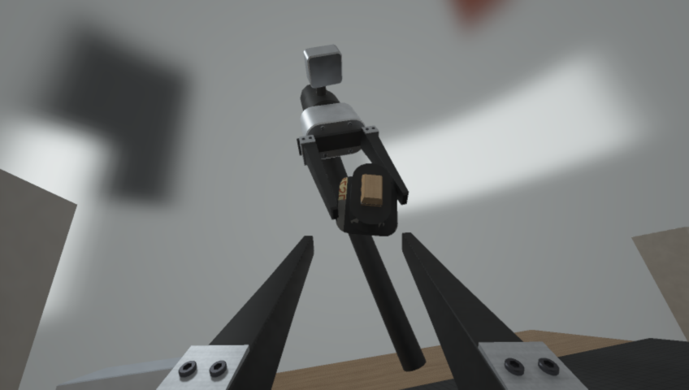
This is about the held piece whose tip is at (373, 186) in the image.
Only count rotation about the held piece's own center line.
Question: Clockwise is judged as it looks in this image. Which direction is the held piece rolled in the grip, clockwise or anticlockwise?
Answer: clockwise

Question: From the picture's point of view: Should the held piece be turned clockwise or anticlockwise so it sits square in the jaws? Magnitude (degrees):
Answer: anticlockwise, 18°
